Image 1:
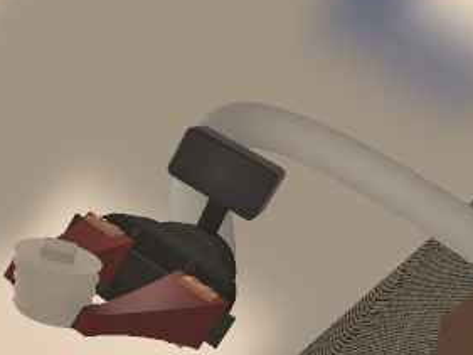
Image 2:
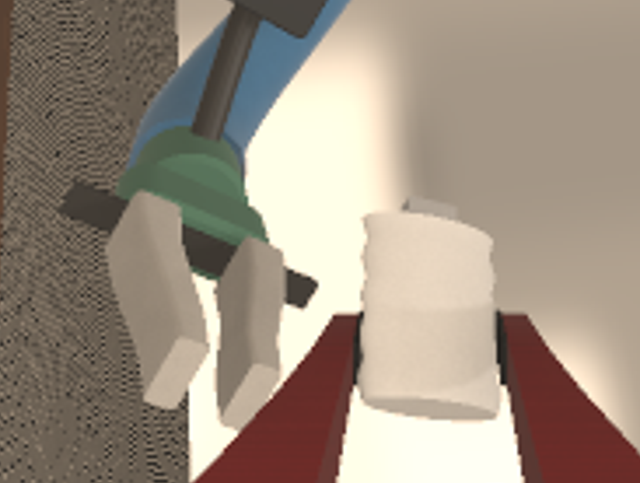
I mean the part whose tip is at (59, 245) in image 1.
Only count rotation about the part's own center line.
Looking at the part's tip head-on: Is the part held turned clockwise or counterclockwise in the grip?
Counterclockwise
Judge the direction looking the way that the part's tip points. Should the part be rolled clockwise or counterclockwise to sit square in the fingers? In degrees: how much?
Counterclockwise, 25°
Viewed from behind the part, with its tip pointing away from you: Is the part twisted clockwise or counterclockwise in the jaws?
Clockwise
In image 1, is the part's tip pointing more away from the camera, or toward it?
Toward
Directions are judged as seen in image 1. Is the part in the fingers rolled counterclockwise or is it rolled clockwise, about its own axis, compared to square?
Counterclockwise
